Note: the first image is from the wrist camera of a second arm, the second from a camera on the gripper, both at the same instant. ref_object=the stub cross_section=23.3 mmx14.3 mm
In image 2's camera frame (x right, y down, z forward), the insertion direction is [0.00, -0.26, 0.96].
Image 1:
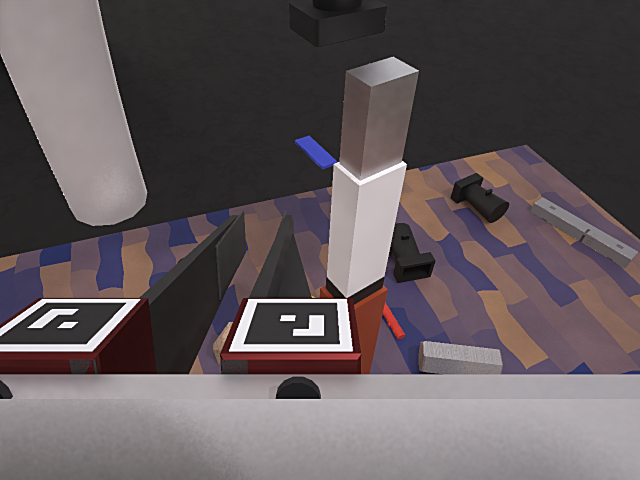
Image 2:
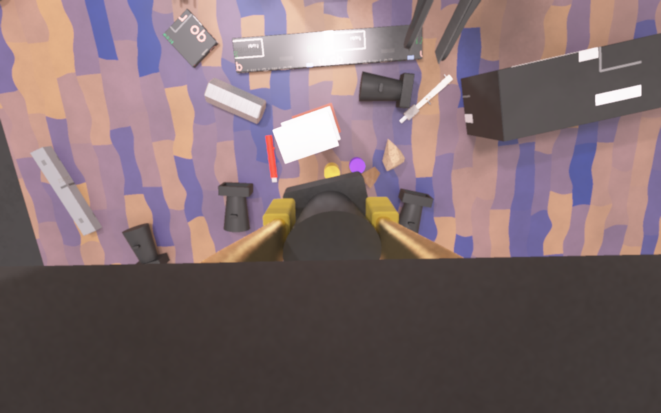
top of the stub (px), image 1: (382, 70)
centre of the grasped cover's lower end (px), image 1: (336, 29)
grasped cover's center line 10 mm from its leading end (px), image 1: (337, 2)
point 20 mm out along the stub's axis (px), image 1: (390, 14)
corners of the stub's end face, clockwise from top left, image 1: (345, 70), (393, 56), (419, 70), (371, 86)
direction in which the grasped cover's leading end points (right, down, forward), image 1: [-0.01, 0.72, 0.69]
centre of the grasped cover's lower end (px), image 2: (328, 205)
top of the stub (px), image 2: (305, 137)
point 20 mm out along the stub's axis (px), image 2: (302, 142)
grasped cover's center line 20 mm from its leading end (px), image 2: (329, 220)
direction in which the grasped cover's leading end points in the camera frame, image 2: [-0.03, -0.29, 0.96]
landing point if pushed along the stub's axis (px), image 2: (328, 201)
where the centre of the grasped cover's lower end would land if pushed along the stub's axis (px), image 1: (336, 43)

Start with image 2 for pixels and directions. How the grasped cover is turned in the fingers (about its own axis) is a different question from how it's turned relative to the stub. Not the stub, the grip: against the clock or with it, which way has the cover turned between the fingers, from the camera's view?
against

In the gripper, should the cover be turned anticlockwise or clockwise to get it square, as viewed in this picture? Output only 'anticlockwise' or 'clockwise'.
clockwise

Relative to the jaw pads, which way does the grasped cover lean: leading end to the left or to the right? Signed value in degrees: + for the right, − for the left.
-1

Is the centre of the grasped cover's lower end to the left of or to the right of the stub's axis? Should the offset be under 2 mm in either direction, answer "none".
right

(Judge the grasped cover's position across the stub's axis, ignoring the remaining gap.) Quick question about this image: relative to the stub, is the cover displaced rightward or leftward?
It's displaced rightward.

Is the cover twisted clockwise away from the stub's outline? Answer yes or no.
Yes

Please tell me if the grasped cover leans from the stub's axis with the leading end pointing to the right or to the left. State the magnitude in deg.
1 deg left

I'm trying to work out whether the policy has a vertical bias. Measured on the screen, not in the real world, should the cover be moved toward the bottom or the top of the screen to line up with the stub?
Top

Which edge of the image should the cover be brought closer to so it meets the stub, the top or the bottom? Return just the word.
top

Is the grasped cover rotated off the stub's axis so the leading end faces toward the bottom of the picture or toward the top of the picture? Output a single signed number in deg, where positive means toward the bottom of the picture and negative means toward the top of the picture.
-1
